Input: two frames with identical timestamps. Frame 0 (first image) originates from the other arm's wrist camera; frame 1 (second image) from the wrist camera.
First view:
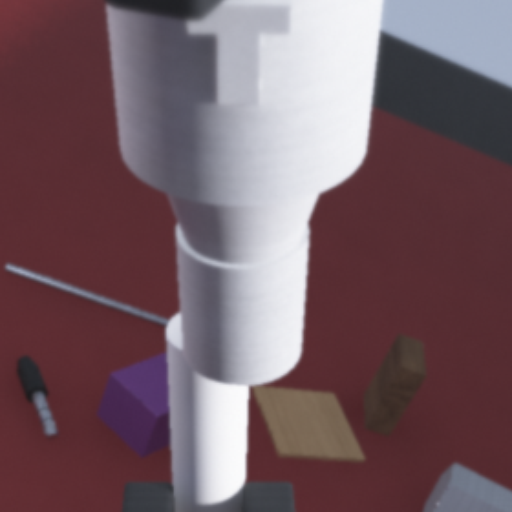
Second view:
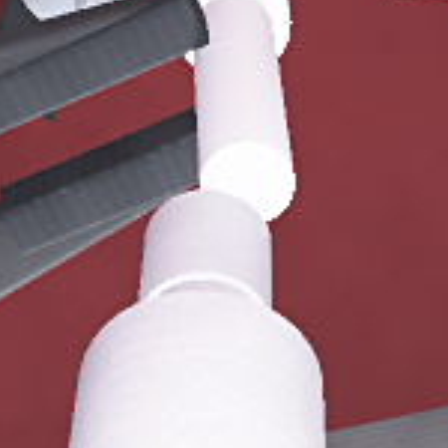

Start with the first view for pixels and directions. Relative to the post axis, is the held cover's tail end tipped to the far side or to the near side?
near side
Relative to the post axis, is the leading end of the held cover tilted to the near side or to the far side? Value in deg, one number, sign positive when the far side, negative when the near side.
3
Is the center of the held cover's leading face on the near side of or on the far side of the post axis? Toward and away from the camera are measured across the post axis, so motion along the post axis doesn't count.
near side
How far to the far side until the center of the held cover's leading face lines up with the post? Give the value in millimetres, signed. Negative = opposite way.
7.8
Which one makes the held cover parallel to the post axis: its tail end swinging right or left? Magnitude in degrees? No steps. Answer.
right, 1 degree
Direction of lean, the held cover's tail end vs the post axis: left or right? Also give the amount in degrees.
left, 1 degree
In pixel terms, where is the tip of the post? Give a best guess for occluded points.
(207,319)
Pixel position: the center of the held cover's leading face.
(241,347)
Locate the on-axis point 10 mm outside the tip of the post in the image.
(207,263)
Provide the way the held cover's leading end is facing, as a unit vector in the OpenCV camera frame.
[0.02, 0.69, 0.72]
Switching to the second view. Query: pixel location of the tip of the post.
(247,192)
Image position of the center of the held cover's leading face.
(207,243)
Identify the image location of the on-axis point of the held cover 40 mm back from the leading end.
(198,428)
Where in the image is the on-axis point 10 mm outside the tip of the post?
(251,232)
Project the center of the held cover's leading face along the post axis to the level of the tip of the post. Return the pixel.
(207,240)
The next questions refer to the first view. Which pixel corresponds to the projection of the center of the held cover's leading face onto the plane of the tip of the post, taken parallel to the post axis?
(241,350)
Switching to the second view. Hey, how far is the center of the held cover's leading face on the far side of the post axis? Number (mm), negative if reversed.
7.2
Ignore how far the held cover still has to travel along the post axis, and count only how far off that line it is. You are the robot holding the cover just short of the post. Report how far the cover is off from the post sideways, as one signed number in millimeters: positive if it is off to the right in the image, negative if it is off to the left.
-5.9 mm
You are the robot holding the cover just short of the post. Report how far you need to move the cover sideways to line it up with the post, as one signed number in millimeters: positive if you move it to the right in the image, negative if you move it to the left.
+5.9 mm
